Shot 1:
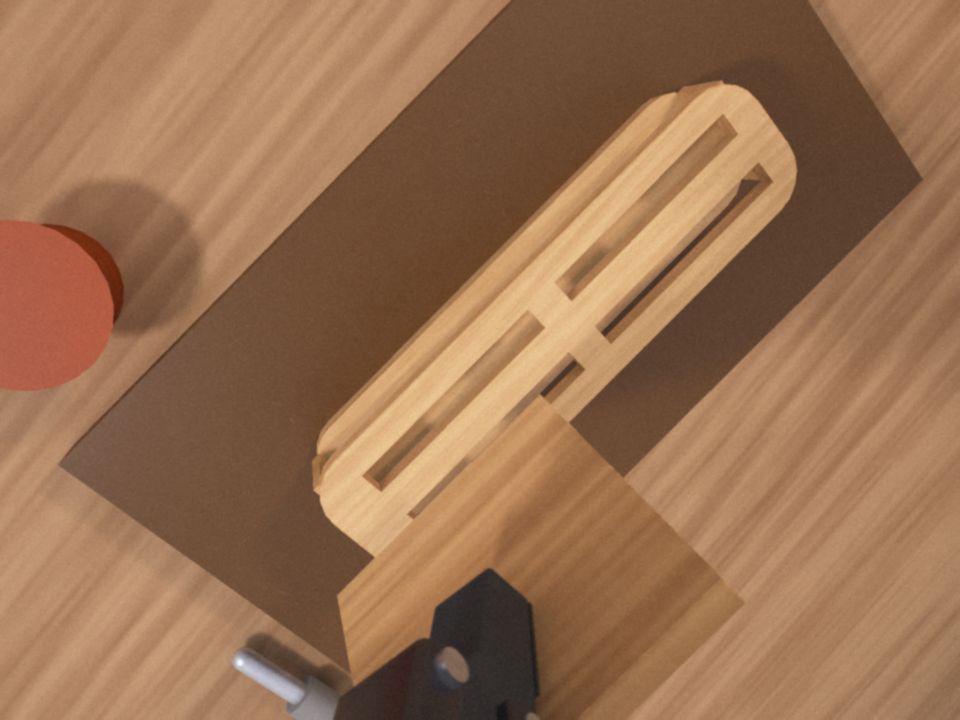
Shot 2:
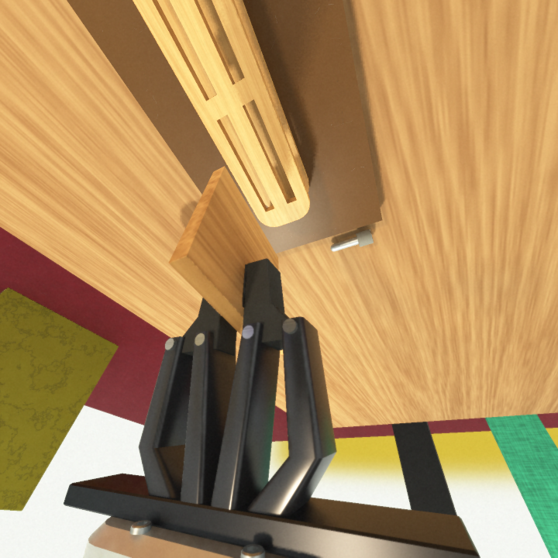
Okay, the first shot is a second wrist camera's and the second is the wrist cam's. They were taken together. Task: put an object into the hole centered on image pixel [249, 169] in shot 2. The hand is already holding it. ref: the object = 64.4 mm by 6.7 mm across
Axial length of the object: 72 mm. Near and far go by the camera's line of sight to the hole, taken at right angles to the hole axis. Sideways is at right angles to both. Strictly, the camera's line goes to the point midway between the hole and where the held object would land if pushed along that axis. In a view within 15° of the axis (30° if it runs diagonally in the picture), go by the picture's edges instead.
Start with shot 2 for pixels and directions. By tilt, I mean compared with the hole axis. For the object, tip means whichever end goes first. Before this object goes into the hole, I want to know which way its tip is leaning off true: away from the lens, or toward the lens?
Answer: Away from the lens
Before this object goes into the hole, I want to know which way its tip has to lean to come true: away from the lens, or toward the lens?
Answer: Toward the lens
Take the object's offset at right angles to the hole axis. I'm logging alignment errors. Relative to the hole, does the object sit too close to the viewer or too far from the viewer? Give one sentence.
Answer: It sits too far from the viewer.
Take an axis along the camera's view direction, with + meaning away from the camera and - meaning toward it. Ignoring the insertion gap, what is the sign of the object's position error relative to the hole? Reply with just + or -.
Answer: +
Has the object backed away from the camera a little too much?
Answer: Yes
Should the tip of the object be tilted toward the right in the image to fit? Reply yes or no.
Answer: yes
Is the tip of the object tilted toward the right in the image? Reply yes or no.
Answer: no
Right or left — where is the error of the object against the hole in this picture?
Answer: Right
